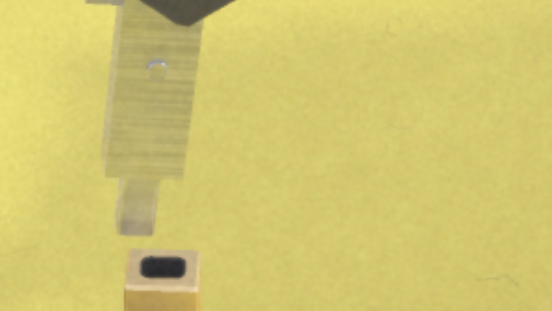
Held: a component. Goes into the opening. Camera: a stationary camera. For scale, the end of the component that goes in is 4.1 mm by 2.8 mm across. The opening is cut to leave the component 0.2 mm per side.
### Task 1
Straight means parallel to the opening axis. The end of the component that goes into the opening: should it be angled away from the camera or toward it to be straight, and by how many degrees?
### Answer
Away from the camera, 8°
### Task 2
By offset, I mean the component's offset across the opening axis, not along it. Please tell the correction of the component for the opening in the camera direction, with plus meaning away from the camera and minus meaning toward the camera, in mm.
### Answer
-2.3 mm
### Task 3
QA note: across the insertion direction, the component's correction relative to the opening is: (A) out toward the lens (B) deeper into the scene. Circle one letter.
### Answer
A
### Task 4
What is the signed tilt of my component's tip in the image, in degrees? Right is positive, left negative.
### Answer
-7°
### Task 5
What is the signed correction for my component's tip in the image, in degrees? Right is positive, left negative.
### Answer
7°
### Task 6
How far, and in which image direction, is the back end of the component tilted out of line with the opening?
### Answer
7° to the right
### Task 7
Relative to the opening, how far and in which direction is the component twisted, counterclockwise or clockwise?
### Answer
It's twisted 9° counterclockwise.
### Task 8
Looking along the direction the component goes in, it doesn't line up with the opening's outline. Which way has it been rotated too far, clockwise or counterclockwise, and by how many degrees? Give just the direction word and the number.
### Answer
counterclockwise 9
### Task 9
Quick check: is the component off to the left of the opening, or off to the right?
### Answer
It's off to the left.
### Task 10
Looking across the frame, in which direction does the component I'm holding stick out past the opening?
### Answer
To the left.
